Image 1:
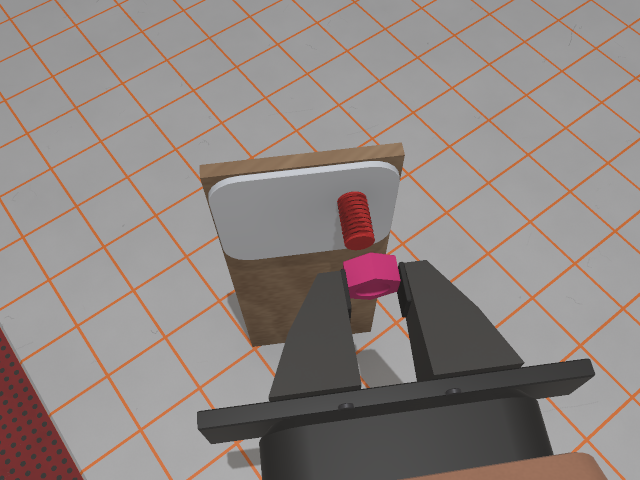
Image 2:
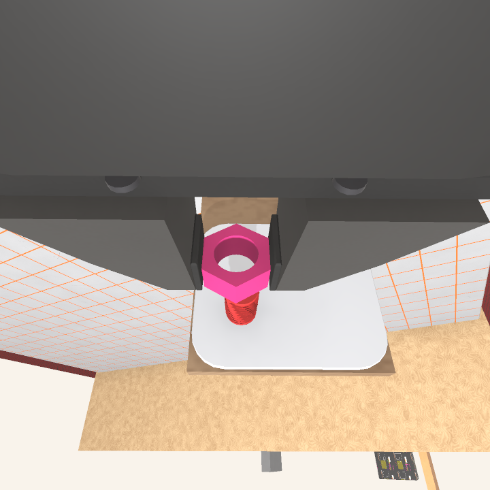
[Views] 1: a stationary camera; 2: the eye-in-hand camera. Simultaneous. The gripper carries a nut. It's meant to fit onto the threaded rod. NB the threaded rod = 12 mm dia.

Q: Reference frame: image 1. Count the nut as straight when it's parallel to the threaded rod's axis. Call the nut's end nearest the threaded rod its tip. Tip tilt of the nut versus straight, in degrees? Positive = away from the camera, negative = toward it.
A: -3°
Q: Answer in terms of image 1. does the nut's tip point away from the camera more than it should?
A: no
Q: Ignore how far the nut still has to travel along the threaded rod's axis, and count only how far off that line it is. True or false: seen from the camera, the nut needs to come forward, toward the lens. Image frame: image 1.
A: True
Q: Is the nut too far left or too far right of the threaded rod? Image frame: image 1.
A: right
